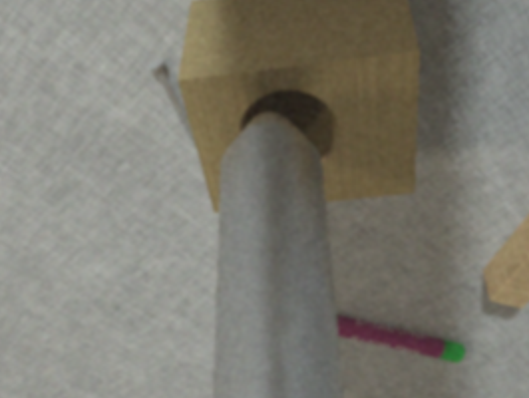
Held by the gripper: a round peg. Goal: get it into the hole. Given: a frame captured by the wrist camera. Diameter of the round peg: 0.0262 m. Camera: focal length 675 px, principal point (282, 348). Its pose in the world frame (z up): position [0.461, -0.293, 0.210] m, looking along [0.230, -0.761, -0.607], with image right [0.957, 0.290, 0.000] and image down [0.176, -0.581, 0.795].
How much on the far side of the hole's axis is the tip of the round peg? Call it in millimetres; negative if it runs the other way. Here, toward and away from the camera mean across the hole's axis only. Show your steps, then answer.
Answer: Leading end at (270, 131), hole at (288, 134)
Gap along the axis ≈ 9.8 mm
Pushed straight in, it lands at (270, 110)
Its miss has a component of 23.7 px toward the camera
Scale that way ≈ 3.07 px/mm
Offset = 23.7 / 3.07 = 7.7 mm
Answer: -7.7

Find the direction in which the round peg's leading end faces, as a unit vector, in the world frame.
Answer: [-0.04, 0.03, -1.00]

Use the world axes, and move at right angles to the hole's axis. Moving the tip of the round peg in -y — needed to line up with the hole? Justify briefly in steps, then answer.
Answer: Move right ≈ 5.1 mm, along [0.96, 0.28, 0.00]
Move away from the camera ≈ 7.7 mm, along [0.28, -0.96, 0.00]
y: 5.1 × 0.28 + 7.7 × -0.96 = -6.0 mm
Answer: Yes

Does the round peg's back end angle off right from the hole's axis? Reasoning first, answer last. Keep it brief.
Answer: Leading end at (270, 131)
50 mm back along its center line: (274, 270)
If it were straight, that would be at (268, 264)
The difference has a component of 6.4 px right
At about 4.4 px/mm, that's 6.4 / 4.4 = 1.5 mm
Its back end leans asin(1.5 / 50) = 2° that way, so its leading end points left
Answer: Yes

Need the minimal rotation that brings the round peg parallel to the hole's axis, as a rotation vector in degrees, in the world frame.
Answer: [-2, -2, 0]

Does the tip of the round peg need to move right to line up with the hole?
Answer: Yes

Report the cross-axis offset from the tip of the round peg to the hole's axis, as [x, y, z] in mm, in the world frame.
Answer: [7.0, -6.0, 0.0]

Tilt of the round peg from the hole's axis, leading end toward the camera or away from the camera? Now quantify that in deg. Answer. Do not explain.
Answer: Toward, 2°

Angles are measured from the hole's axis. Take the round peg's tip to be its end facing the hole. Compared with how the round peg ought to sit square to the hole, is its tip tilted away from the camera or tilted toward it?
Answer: Toward it

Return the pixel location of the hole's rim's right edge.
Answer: (335, 134)

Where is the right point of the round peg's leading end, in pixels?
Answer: (293, 131)

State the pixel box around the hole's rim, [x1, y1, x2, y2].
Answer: [241, 91, 335, 172]

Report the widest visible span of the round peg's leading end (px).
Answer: 45 px

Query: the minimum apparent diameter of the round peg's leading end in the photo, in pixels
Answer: 38 px

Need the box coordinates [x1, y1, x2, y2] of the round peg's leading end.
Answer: [247, 112, 293, 150]

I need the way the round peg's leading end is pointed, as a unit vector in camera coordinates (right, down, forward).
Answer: [-0.03, -0.82, 0.57]

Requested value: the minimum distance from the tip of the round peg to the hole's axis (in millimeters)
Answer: 9.2 mm
